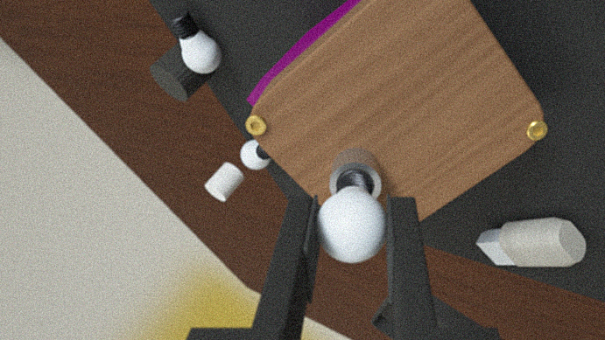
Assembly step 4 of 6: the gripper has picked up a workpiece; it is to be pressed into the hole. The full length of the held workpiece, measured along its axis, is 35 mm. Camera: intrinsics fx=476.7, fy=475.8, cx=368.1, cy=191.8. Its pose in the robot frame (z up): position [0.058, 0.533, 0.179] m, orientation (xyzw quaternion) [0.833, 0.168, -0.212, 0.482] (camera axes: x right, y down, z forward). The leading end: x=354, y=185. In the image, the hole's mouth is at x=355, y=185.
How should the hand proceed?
It's lined up and straight, so slide it straight in.

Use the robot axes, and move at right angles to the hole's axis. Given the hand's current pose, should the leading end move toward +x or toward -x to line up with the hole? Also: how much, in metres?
0.0003 m +x

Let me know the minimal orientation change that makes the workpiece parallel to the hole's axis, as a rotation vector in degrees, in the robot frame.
[0, 0, 0]

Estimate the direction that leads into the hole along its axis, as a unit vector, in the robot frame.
[-0.40, -0.53, -0.75]
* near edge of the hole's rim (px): x=356, y=168
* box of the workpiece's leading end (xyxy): [337, 169, 371, 200]
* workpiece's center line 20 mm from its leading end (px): x=352, y=216
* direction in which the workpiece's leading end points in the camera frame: [0.00, -0.48, 0.88]
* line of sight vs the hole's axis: 28 degrees

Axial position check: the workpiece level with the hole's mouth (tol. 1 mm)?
yes
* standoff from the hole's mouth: 0.0002 m
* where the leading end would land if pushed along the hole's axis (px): x=354, y=184
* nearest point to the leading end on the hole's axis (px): x=355, y=186
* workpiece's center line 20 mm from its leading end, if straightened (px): x=352, y=216
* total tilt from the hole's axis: 0 degrees
